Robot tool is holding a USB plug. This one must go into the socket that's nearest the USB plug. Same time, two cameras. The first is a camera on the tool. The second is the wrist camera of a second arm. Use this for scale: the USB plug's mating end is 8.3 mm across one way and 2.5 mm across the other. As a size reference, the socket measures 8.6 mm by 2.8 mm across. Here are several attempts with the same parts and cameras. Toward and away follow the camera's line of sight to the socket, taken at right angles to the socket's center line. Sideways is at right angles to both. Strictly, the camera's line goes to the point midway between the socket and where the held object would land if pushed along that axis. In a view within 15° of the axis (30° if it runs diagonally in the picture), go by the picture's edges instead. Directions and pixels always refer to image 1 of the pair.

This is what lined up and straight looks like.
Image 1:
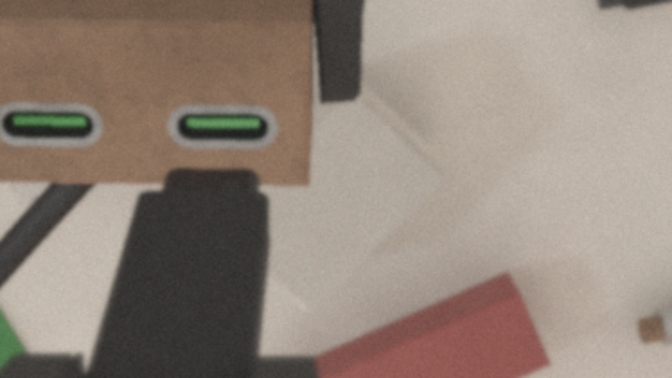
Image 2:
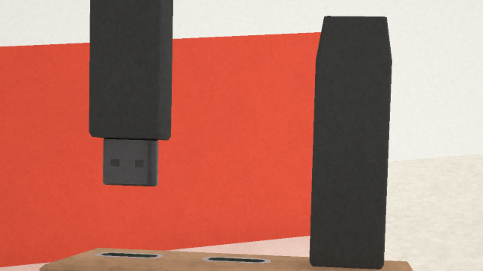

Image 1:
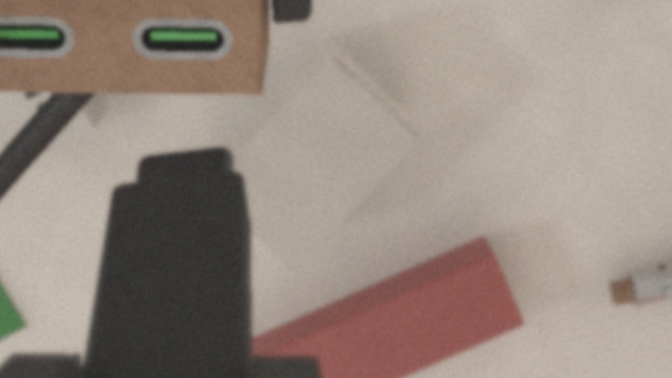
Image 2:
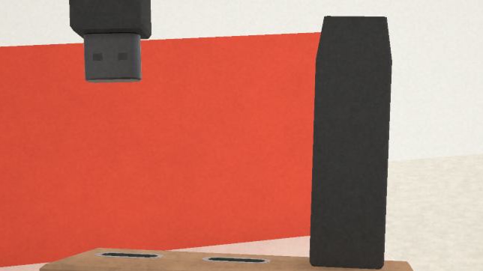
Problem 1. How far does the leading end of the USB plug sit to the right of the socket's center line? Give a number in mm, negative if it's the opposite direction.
3.2

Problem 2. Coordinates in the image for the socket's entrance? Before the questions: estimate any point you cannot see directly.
(182, 39)

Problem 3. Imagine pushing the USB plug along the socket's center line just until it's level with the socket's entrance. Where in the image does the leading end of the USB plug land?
(213, 46)

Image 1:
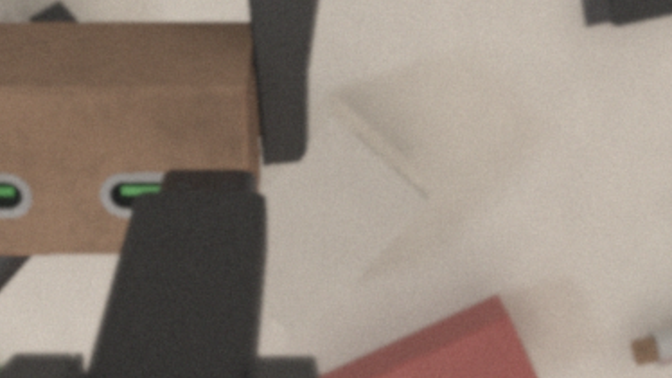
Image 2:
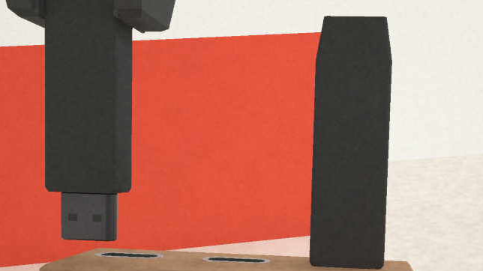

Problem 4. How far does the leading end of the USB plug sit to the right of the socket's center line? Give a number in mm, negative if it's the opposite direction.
4.1

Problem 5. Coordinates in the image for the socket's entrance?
(157, 195)

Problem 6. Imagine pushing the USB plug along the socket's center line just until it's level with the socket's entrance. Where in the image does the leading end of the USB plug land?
(212, 167)

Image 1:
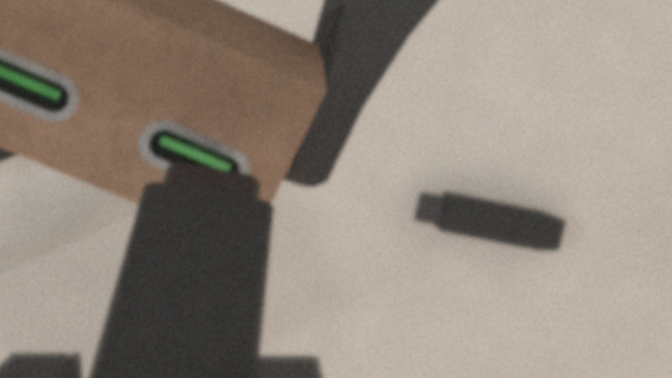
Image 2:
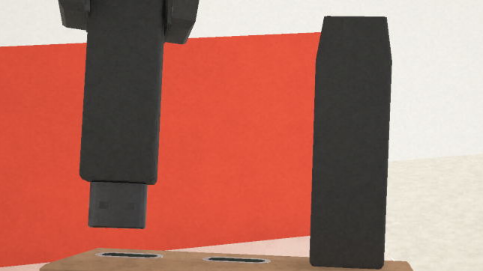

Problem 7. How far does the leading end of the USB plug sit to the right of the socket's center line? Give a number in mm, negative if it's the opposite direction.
1.9

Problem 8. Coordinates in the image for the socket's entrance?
(194, 157)

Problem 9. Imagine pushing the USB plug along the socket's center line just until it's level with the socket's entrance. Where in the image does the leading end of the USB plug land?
(215, 163)

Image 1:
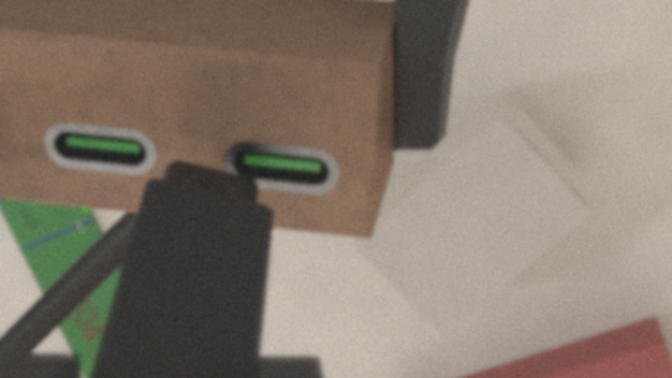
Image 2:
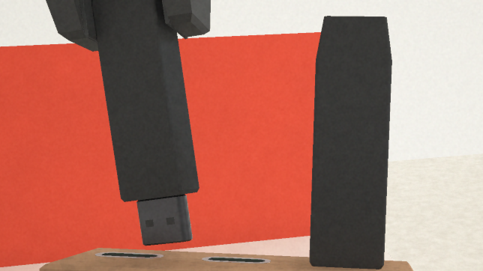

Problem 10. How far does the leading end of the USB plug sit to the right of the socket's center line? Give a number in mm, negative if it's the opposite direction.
-4.8

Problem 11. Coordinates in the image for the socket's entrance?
(280, 167)

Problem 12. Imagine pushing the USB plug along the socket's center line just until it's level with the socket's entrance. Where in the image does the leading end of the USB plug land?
(218, 169)

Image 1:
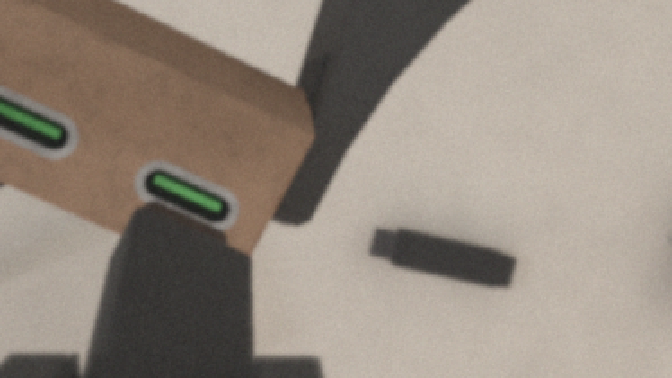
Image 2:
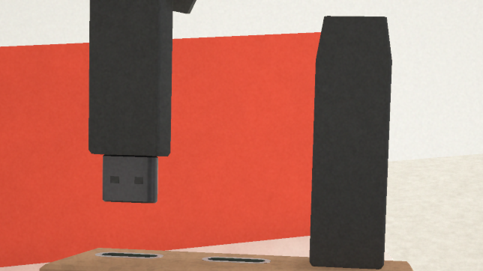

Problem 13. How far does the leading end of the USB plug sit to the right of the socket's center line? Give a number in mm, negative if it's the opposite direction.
0.0

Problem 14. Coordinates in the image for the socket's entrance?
(187, 196)

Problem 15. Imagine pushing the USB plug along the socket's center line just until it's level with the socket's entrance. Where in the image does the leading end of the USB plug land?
(187, 195)
